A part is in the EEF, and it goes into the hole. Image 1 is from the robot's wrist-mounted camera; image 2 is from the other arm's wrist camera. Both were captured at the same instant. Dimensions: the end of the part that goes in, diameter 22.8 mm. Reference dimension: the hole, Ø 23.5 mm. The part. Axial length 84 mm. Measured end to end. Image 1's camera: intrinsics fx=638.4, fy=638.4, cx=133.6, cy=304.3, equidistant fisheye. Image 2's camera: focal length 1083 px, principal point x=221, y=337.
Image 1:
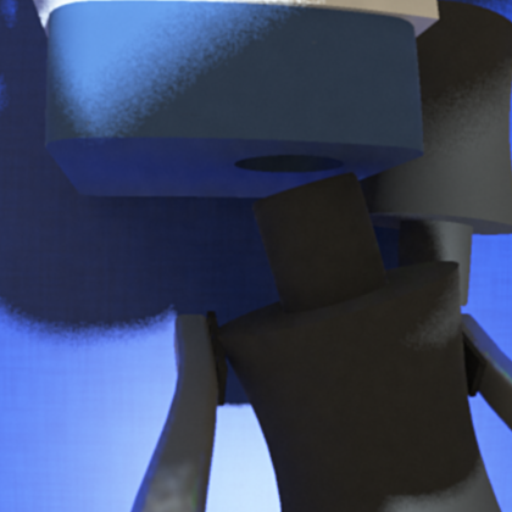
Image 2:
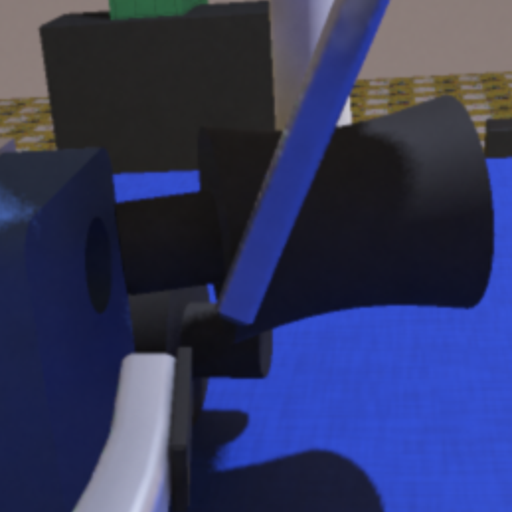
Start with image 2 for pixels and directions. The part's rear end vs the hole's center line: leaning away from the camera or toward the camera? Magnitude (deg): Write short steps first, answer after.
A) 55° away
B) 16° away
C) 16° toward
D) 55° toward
If it were straight, the part would be seen about 75° from end-on
It's seen about 91° from end-on
Its rear end leans 91 - 75 = 16° away from the camera, so its tip points toward the camera
Final answer: B

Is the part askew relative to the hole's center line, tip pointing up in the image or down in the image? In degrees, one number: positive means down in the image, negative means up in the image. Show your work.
Tip at x=120, y=249
50 mm back along its center line: x=322, y=221
If it were straight, that would be at x=327, y=243
The difference has a component of 22.9 px up in the image
At about 4.2 px/mm, that's 22.9 / 4.2 = 5.5 mm
Its rear end leans asin(5.5 / 50) = 6° that way, so its tip points down in the image
Final answer: 6

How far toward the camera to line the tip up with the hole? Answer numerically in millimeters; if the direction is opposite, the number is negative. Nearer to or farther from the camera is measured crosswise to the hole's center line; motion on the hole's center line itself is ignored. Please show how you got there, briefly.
Image 2: tip at x=120, y=249, hole at x=99, y=265
Image 1: tip at x=303, y=187, hole at x=289, y=164
Let g be the gap along the axis, d the offset away from image 2's camera, and s the offset downward in image 2
s ≈ -3.7 mm
In image 2 it looks 5.3 mm out along the axis: 0.96 g + 0.27 d = 5.3
In image 1 it looks 2.8 mm across the axis (right is positive): 0.84 d - 0.55 s = 2.8
Solving: g = 5.3 mm, d = 0.9 mm
Final answer: 0.9

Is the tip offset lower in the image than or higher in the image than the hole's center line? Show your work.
Tip at x=120, y=249, hole at x=99, y=265
Gap along the axis ≈ 5.3 mm
Pushed straight in, it lands at x=99, y=250
Its miss has a component of 15.5 px up in the image
Scale that way ≈ 4.16 px/mm
Offset = 15.5 / 4.16 = 3.7 mm
Final answer: Higher
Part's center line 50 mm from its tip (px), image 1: x=366, y=416
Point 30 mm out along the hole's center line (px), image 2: x=221, y=262
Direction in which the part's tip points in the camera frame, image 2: [-0.98, 0.15, -0.10]
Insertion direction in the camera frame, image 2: [-0.99, 0.02, 0.17]
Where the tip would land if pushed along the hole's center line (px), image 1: x=302, y=162

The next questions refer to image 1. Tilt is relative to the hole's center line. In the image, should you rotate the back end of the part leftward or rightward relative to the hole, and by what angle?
Leftward, 17°

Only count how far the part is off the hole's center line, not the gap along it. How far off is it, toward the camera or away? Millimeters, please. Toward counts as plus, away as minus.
+2.6 mm

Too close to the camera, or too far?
Too close.
